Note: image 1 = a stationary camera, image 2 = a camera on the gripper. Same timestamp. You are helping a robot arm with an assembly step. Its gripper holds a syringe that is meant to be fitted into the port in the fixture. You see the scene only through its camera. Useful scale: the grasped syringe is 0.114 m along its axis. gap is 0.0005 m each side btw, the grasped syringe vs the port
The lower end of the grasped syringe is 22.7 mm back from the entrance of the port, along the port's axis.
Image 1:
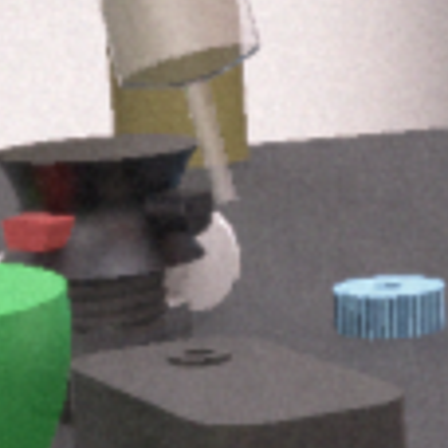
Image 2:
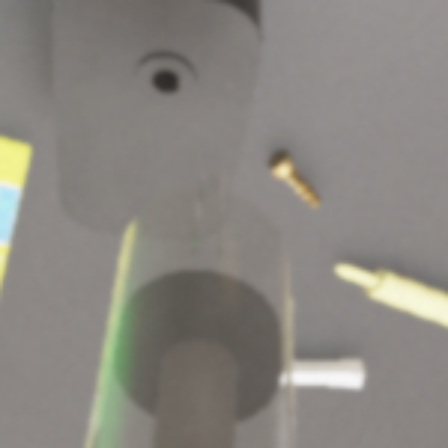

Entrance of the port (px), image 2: (166, 81)
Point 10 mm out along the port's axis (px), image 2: (165, 126)
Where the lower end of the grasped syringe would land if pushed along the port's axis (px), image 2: (212, 77)
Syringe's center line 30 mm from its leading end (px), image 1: (178, 21)
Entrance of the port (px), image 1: (198, 352)
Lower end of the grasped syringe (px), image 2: (212, 182)
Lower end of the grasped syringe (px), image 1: (227, 202)
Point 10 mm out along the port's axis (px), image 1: (195, 289)
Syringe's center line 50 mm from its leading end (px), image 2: (197, 393)
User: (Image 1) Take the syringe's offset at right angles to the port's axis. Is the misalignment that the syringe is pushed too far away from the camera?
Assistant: Yes
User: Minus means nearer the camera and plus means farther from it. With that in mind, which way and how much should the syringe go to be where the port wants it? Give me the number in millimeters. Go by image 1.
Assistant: -5.4 mm
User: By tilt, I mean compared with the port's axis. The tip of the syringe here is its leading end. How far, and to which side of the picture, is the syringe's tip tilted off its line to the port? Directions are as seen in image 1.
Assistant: 12° to the right
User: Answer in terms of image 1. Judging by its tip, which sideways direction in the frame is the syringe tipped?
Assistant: Right
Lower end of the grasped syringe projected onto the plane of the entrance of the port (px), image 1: (234, 343)
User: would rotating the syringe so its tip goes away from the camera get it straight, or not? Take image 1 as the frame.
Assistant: yes
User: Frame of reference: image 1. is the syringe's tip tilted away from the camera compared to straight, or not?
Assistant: no
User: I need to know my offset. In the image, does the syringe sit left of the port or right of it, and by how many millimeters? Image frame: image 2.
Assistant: Right of it, 7.6 mm
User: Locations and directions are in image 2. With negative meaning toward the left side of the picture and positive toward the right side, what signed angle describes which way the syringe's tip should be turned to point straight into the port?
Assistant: -3°
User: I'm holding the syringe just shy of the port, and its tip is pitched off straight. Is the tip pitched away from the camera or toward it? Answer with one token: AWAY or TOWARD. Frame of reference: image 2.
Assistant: AWAY
